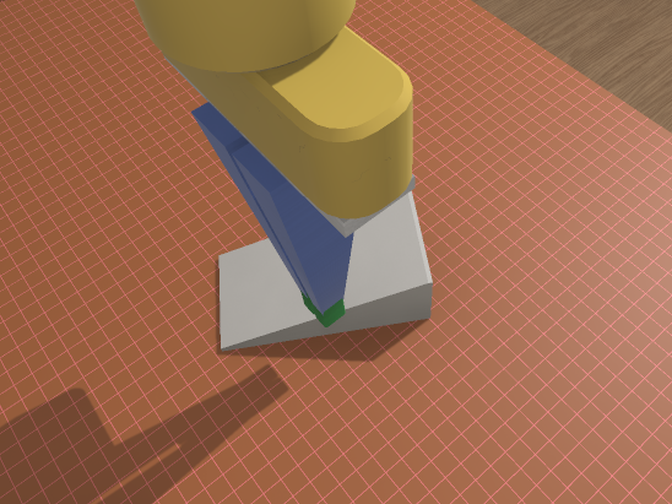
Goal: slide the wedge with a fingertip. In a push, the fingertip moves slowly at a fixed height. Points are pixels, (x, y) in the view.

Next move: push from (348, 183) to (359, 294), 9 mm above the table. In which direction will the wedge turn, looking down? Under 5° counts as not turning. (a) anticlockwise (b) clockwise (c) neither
b
